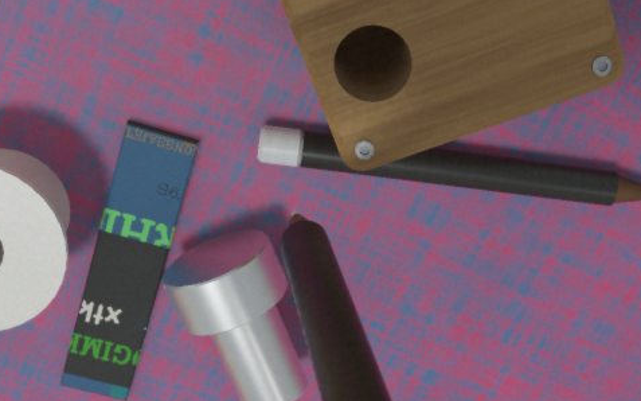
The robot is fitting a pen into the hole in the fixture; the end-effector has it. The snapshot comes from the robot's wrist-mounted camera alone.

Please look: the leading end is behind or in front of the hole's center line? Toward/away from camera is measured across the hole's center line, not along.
Behind

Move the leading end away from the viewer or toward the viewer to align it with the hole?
Toward

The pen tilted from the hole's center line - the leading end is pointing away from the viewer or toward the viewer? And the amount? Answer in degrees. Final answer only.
0°

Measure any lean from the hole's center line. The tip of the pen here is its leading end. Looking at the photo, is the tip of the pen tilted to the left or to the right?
To the left.
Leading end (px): (294, 212)
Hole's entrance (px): (372, 64)
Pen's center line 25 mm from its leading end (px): (309, 258)
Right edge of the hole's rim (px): (411, 63)
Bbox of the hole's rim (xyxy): [333, 25, 411, 101]
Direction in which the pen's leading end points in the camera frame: [-0.21, -0.33, 0.92]
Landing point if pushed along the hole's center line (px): (294, 212)
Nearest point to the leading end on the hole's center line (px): (373, 64)
